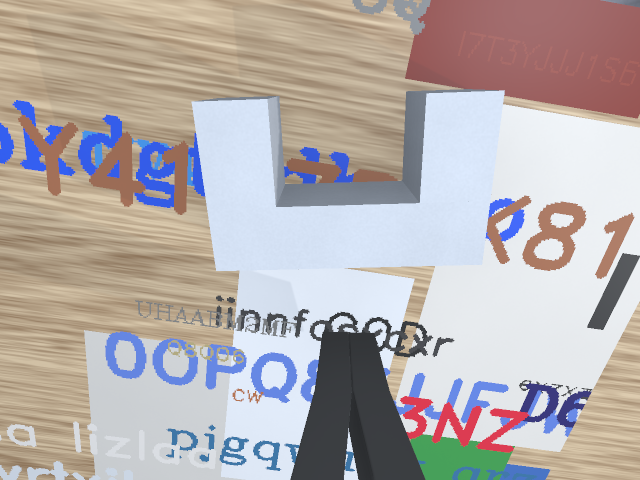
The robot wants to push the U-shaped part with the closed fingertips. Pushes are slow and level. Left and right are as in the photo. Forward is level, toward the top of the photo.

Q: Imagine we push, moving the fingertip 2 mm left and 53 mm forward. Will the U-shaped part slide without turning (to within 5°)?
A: Yes.
